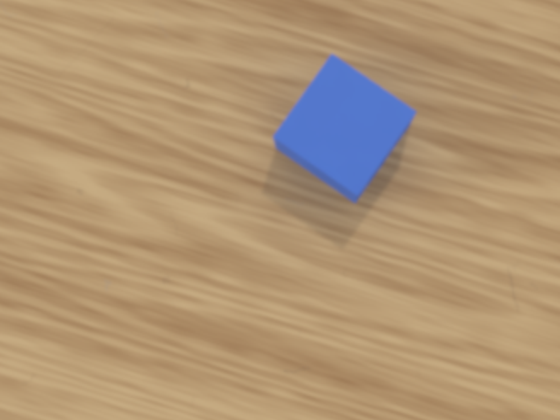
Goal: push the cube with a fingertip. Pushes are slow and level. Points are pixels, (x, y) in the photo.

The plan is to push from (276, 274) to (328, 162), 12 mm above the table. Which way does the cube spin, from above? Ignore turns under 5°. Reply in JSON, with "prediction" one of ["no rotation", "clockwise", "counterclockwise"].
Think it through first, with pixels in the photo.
In the photo, it goes mostly up.
The center of mass is at (343, 130).
The push's line passes through the center of mass.
Pushing up, through the center of mass, slides it with almost no turn.
Answer: {"prediction": "no rotation"}
